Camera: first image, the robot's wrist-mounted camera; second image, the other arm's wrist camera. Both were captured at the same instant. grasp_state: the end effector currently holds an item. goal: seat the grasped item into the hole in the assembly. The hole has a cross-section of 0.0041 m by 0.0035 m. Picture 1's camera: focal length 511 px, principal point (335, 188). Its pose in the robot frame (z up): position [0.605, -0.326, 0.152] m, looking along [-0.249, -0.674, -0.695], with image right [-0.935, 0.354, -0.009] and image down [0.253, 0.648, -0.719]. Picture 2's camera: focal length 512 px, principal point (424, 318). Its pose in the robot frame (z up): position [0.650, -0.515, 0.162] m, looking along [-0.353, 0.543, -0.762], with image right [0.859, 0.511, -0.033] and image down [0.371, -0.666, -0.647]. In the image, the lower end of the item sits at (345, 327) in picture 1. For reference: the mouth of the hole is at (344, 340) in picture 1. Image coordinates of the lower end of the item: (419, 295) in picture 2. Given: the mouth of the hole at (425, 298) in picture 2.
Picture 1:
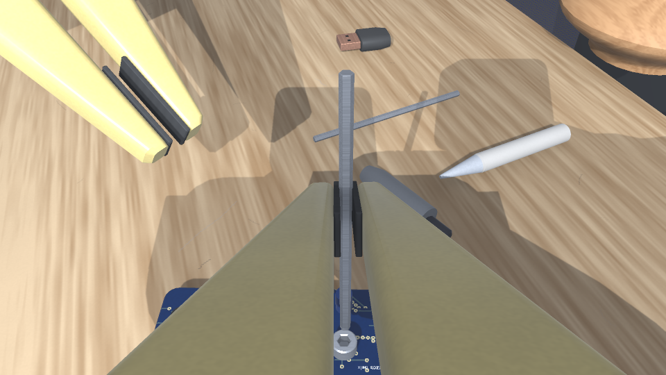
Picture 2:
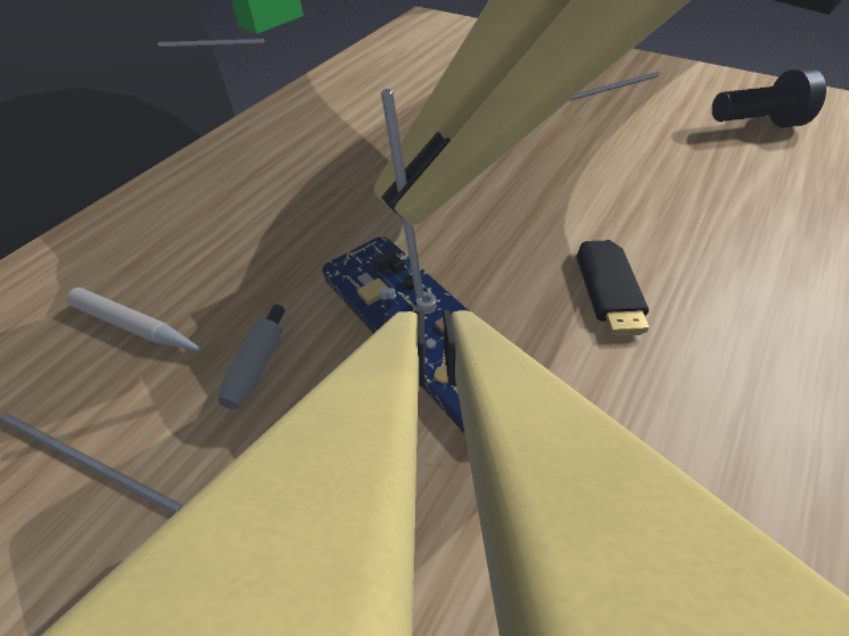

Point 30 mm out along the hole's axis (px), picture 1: (344, 281)
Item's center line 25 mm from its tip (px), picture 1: (345, 271)
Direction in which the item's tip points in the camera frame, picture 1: [0.01, 0.77, 0.63]
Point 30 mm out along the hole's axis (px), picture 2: (423, 241)
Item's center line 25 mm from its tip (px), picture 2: (412, 250)
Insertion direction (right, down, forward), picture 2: [0.03, 0.65, 0.76]
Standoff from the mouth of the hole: 3.2 mm
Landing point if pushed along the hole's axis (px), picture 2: (420, 301)
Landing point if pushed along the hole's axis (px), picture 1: (345, 332)
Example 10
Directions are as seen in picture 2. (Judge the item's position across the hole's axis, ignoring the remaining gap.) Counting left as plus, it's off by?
2.3 mm
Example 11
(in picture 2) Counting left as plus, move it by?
-2.3 mm
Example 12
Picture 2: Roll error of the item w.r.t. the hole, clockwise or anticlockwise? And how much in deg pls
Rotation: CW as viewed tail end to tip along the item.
2° anticlockwise
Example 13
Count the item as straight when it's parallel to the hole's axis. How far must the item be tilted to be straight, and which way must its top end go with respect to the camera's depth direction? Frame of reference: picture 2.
3 degrees, top end away from the camera
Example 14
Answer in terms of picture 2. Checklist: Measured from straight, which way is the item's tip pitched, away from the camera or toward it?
The tip is pitched 3° away from the camera.
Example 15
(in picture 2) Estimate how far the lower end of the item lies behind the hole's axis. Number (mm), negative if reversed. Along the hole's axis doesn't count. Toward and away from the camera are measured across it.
-1.2
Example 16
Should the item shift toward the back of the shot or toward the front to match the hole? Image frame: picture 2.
Toward the back
